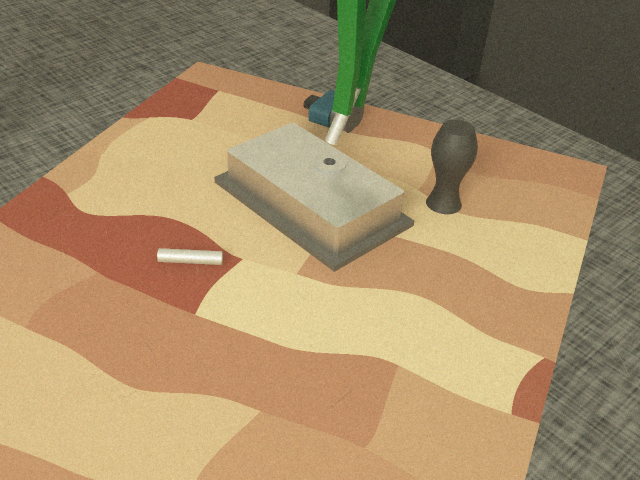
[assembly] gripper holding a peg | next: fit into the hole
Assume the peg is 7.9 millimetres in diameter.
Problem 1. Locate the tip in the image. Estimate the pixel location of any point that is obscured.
[330, 142]
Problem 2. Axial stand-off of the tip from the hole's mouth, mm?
16 mm
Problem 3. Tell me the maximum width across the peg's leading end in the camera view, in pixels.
13 px
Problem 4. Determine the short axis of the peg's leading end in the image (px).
3 px
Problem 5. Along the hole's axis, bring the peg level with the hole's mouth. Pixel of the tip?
[328, 164]
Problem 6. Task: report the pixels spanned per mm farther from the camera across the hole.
0.9
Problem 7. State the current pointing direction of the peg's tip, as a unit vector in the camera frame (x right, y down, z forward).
[-0.39, 0.85, 0.34]
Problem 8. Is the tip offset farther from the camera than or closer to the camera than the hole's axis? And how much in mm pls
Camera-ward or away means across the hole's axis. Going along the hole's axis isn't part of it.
Closer, 3 mm
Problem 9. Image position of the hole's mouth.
[329, 161]
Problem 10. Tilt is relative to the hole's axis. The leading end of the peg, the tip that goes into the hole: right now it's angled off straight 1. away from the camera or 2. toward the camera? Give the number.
2
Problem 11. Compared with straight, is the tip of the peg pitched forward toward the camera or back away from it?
The tip is pitched forward toward the camera.
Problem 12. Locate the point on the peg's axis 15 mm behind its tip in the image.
[340, 119]
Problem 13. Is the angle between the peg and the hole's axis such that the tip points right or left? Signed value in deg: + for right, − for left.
-19
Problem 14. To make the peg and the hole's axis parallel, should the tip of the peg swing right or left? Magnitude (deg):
Right, 19°
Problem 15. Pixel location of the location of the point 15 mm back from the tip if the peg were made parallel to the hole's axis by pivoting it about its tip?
[332, 120]
